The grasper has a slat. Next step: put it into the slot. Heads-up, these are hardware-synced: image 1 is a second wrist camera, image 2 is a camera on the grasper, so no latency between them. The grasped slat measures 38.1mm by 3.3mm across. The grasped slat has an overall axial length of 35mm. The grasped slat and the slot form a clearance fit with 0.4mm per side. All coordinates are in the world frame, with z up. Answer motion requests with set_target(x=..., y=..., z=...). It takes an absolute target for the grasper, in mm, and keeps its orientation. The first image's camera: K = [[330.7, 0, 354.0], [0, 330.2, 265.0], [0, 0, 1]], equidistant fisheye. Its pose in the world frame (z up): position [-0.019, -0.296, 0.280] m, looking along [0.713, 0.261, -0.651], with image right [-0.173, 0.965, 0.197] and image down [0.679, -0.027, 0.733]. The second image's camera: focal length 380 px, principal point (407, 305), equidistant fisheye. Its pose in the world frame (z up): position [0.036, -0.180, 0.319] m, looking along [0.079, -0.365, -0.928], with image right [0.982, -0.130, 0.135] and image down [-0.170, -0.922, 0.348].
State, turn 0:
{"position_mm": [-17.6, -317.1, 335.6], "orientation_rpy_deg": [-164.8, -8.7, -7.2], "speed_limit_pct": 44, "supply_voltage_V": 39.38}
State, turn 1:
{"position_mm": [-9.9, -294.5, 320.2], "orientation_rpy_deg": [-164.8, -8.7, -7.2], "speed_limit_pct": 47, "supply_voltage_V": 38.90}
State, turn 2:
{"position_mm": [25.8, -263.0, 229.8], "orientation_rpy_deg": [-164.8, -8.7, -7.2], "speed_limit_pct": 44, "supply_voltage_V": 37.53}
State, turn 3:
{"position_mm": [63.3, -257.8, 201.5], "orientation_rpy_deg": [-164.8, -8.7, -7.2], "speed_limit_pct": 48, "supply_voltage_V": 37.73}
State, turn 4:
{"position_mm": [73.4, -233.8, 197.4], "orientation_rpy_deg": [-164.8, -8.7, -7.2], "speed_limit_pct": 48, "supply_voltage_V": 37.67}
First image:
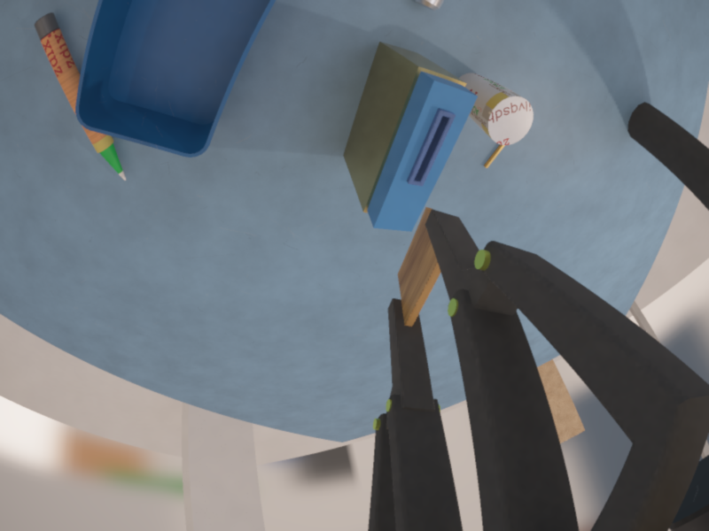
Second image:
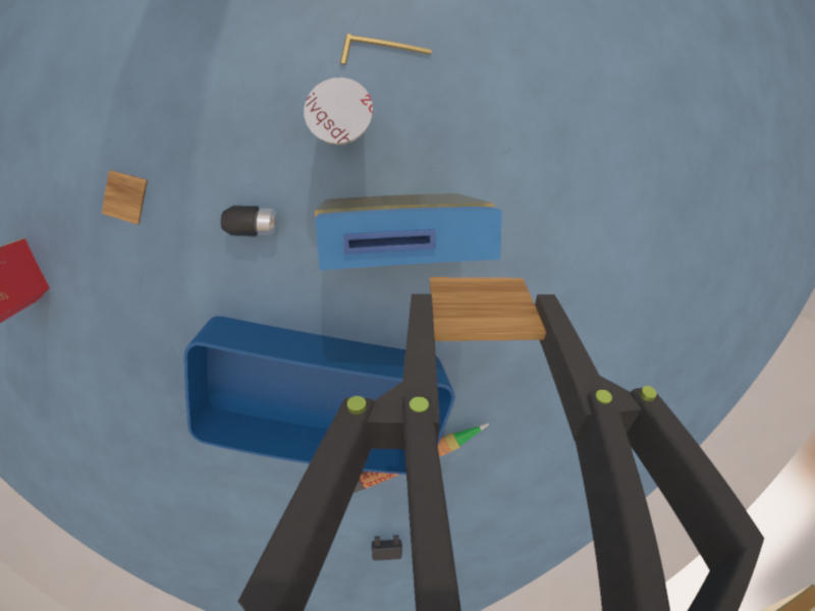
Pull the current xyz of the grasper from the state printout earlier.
[73.4, -233.8, 197.4]

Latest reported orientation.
[-164.8, -8.7, -7.2]

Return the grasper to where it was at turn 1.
set_target(x=-9.9, y=-294.5, z=320.2)

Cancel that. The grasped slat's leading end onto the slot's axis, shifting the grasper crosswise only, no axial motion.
set_target(x=43.3, y=-220.3, z=197.4)

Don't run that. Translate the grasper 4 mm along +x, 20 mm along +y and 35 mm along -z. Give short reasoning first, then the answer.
Now at [73.4, -233.8, 197.4]
Move by [4.0, 20.0, -35.0]
x: 73.4 + 4.0 = 77.4
y: -233.8 + 20.0 = -213.8
z: 197.4 - 35.0 = 162.4
Answer: set_target(x=77.4, y=-213.8, z=162.4)
